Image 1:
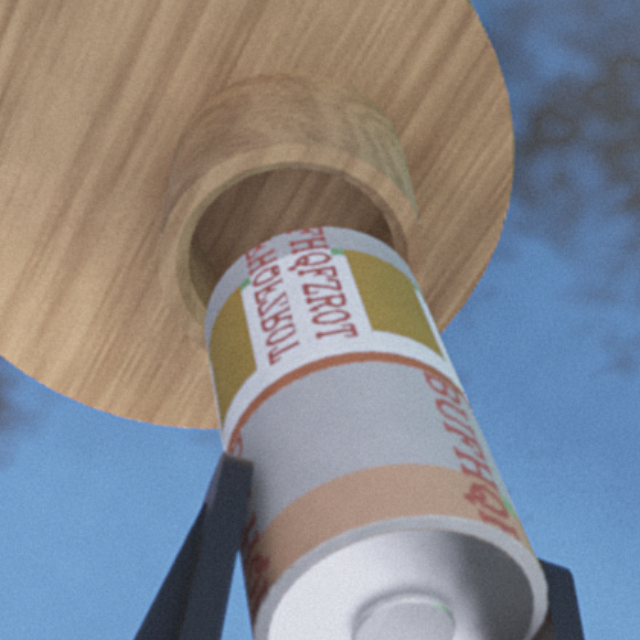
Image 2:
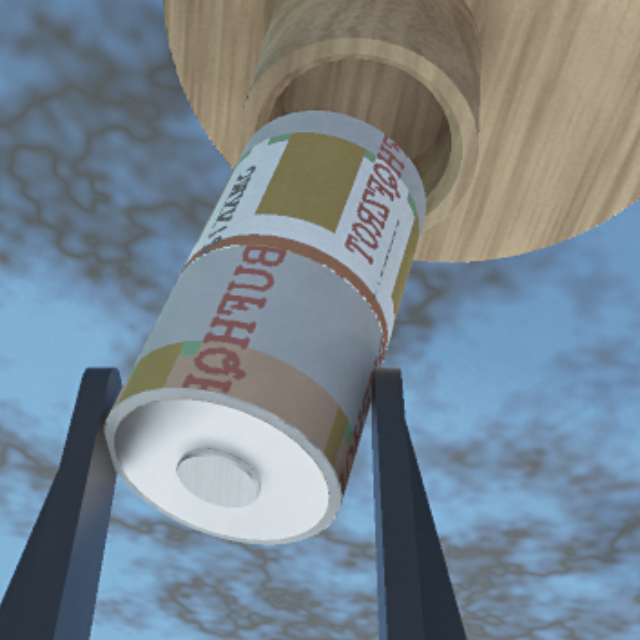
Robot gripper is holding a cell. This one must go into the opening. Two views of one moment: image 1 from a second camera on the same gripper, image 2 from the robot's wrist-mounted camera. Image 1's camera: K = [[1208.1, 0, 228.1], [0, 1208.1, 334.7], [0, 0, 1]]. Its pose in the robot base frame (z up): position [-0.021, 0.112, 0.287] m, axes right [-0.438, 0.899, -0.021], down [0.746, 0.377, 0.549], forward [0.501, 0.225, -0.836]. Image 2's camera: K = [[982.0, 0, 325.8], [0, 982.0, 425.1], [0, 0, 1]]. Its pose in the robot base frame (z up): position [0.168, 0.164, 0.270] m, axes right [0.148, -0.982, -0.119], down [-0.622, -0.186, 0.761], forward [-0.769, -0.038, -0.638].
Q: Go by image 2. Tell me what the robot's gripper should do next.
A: Tilt the cell's tail end 7 degrees to the right, pivoting on its tip. Shift the cell 3 mm to the right. Then push it straight in.
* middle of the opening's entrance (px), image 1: (291, 268)
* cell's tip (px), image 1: (312, 320)
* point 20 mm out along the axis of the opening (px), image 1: (294, 336)
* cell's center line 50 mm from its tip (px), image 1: (381, 556)
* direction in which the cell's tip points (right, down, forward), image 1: [-0.10, -0.57, 0.82]
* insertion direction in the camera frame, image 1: [0.02, -0.55, 0.84]
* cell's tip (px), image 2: (331, 195)
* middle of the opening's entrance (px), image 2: (357, 151)
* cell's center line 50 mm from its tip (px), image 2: (244, 413)
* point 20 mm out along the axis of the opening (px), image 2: (345, 221)
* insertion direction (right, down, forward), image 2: [0.12, -0.76, 0.64]
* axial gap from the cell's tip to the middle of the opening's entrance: 14 mm
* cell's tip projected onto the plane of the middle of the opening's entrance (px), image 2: (339, 148)
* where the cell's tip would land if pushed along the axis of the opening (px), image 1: (309, 274)
